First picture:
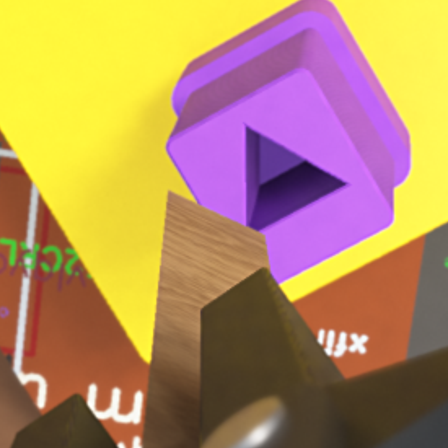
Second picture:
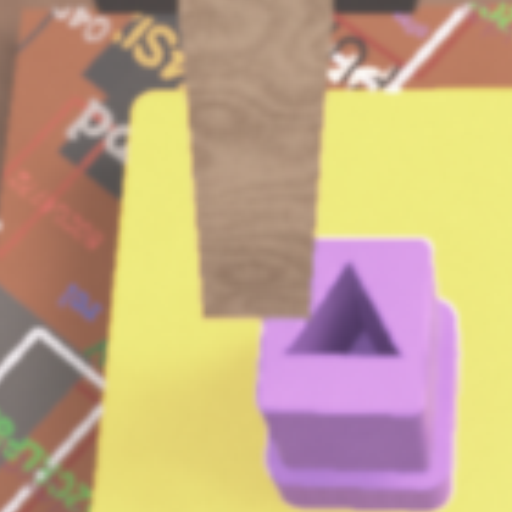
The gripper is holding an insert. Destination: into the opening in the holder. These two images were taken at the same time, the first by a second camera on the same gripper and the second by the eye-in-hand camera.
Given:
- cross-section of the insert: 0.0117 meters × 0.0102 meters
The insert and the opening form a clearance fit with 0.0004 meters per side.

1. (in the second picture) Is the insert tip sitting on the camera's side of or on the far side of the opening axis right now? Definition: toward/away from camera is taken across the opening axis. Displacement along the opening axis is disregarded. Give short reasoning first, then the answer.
The second picture: tip at x=255, y=290, opening at x=344, y=322
The first picture: tip at x=203, y=239, opening at x=279, y=183
Let g be the gap along the axis, d the offset away from the second picture's camera, and s the offset to the right in the second picture
s ≈ -8.2 mm
In the second picture it looks 5.7 mm out along the axis: 0.38 g + 0.92 d + 0.05 s = 5.7
In the first picture it looks 7.8 mm out along the axis: 0.29 g - 0.44 d - 0.85 s = 7.8
Solving: g = 8.0 mm, d = 3.4 mm
=> Far side
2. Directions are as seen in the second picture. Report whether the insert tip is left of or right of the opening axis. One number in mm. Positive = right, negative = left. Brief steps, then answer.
Tip at x=255, y=290, opening at x=344, y=322
Gap along the axis ≈ 8.2 mm
Pushed straight in, it lands at x=266, y=319
Its miss has a component of 73.1 px left
Scale that way ≈ 8.93 px/mm
Offset = 73.1 / 8.93 = 8.2 mm
=> -8.2
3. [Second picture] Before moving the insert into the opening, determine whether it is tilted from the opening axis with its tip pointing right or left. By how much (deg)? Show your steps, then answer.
Tip at x=255, y=290
50 mm back along its center line: x=255, y=32
If it were straight, that would be at x=167, y=50
The difference has a component of 89.4 px right
At about 12.37 px/mm, that's 89.4 / 12.37 = 7.2 mm
Its rear end leans asin(7.2 / 50) = 8° that way, so its tip points left
=> 8° left
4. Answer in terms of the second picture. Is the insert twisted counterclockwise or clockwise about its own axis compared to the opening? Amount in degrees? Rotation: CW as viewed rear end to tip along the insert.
4° counterclockwise
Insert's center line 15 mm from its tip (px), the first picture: x=203, y=271
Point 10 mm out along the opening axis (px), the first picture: x=273, y=209
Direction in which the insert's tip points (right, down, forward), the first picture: [0.04, -0.14, 0.99]
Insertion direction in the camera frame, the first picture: [0.14, -0.24, 0.96]
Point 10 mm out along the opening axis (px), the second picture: x=335, y=287
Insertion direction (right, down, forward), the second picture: [0.14, 0.25, 0.96]
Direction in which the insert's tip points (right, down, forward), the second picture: [0.00, 0.28, 0.96]
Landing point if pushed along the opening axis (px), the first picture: x=210, y=217
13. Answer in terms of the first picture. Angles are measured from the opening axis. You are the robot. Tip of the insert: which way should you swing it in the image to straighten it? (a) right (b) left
a
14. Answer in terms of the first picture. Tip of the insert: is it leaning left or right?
Left.
